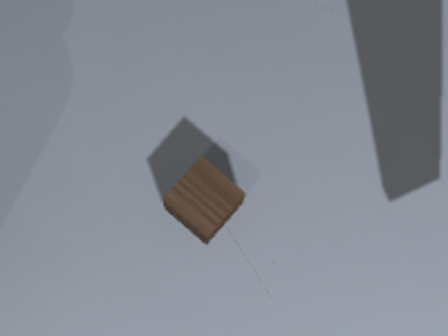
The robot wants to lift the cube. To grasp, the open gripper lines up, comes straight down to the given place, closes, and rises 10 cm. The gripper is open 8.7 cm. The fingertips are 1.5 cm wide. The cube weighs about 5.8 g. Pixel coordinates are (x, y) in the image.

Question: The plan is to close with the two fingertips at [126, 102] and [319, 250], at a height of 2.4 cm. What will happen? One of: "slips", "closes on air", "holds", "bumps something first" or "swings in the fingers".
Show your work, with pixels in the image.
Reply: Way in: clear.
Between the pads: nothing. They close 0.2 cm short of it.
Answer: closes on air
